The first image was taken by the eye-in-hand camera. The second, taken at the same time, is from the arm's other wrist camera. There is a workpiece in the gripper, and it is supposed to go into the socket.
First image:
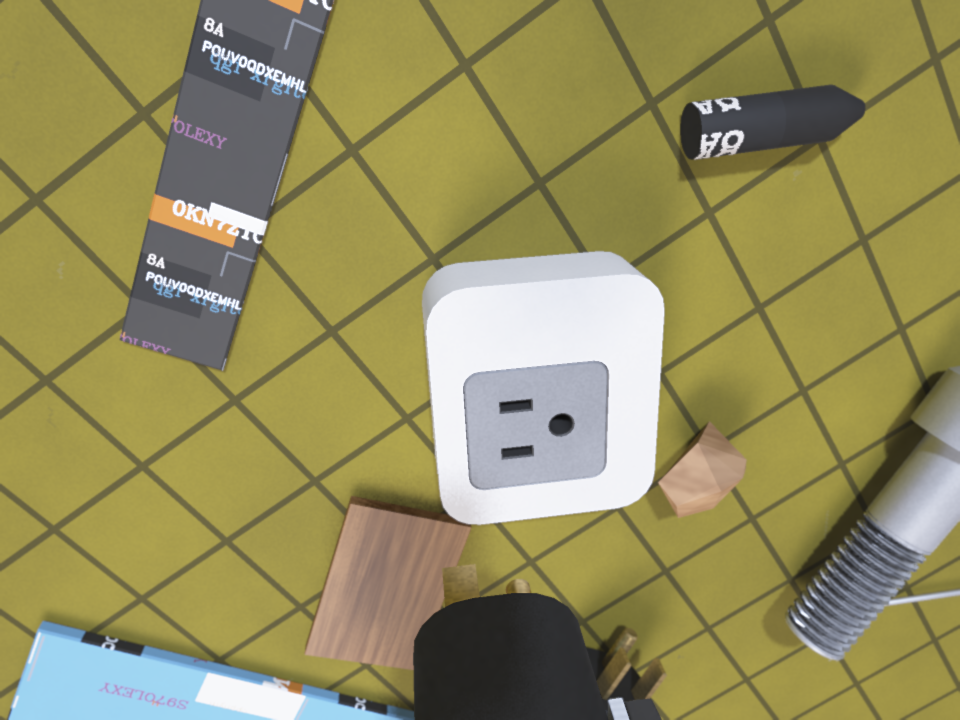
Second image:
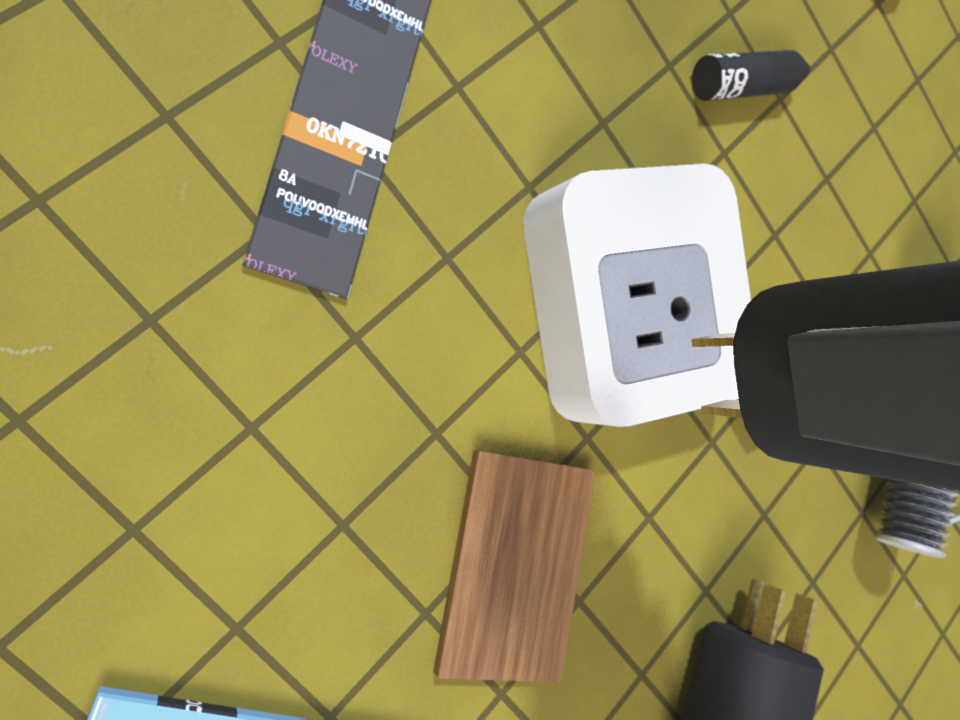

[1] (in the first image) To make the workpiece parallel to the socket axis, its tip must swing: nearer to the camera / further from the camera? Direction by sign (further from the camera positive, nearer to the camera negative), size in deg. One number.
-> +1
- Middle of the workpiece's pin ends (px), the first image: x=487, y=590
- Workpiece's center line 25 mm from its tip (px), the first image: x=505, y=700
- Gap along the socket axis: 39.8 mm
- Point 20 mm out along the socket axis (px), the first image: x=556, y=472
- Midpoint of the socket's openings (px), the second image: x=662, y=312

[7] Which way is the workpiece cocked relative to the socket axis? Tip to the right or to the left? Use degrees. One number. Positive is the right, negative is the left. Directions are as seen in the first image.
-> +2

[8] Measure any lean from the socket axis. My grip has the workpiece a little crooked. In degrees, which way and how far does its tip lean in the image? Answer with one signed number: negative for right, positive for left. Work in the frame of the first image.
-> -2°
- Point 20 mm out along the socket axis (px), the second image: x=718, y=304
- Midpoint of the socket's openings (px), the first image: x=537, y=427
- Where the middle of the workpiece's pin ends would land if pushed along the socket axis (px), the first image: x=465, y=477
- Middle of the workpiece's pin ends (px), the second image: x=729, y=368

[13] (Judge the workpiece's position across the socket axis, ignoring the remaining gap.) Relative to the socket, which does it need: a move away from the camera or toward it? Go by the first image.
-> toward
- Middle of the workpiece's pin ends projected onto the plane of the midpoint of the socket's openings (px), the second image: x=609, y=370
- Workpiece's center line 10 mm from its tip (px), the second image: x=769, y=369
